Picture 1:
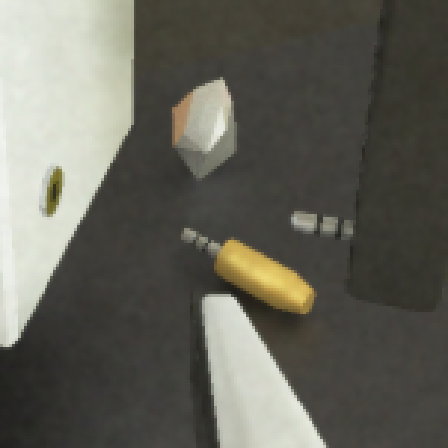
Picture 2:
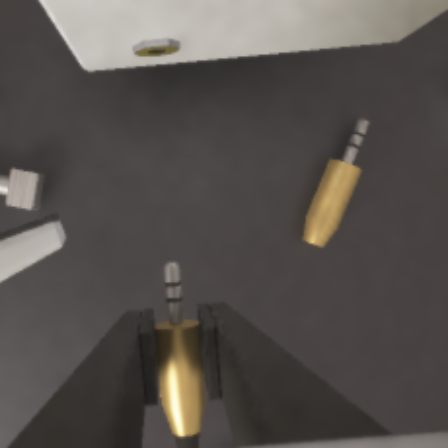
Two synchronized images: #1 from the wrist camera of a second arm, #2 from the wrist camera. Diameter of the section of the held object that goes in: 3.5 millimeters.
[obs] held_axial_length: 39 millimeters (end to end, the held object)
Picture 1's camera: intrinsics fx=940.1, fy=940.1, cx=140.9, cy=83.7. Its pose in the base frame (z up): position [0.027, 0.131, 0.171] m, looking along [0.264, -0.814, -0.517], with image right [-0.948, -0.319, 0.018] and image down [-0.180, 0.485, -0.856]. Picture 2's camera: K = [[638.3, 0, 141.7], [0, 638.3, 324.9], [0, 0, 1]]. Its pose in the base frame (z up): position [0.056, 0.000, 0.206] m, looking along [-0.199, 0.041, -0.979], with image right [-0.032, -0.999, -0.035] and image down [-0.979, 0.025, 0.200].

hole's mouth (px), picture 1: (54, 191)
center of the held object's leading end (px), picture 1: (292, 220)
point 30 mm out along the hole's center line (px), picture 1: (210, 221)
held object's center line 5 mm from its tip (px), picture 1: (320, 225)
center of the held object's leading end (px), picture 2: (171, 262)
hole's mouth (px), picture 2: (156, 51)
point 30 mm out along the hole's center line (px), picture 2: (167, 194)
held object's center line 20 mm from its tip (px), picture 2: (179, 350)
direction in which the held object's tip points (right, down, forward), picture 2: [-0.10, -0.98, -0.20]
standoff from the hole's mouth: 44.6 mm
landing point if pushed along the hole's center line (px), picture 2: (155, 47)
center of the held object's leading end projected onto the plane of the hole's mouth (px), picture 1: (53, 175)

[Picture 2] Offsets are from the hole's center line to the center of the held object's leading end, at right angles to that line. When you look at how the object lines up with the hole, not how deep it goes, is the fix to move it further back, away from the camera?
Yes

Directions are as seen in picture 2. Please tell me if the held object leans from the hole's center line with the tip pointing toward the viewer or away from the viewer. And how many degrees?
0.0 degrees

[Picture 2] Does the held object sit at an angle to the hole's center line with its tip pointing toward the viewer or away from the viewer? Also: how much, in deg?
0.0 degrees

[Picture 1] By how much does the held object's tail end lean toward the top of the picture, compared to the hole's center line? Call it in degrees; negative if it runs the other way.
0.6
